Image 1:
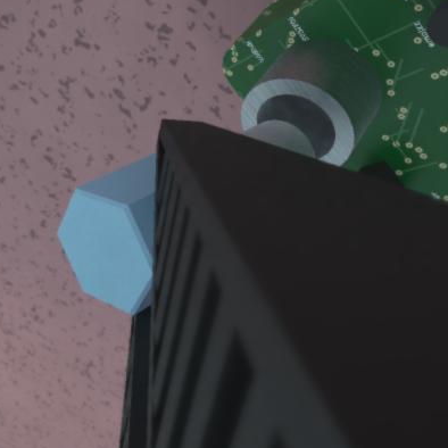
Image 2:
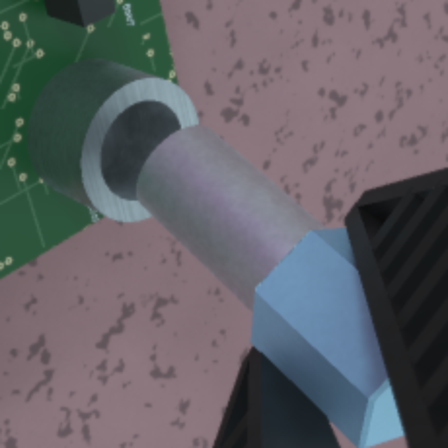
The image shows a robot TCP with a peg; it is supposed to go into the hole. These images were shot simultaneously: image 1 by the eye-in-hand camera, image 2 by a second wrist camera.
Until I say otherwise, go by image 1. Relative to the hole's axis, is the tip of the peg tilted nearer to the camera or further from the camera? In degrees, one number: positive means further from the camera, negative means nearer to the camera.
12
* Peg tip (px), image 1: (278, 158)
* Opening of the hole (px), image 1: (294, 128)
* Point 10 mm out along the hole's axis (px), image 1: (270, 162)
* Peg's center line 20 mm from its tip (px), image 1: (206, 197)
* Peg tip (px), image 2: (177, 168)
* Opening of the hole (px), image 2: (142, 150)
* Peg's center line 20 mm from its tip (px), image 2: (280, 261)
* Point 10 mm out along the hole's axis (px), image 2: (189, 170)
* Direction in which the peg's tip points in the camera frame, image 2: [-0.60, -0.54, 0.58]
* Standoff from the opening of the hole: 8.8 mm
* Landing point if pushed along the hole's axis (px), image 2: (136, 151)
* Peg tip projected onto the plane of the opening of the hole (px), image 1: (300, 128)
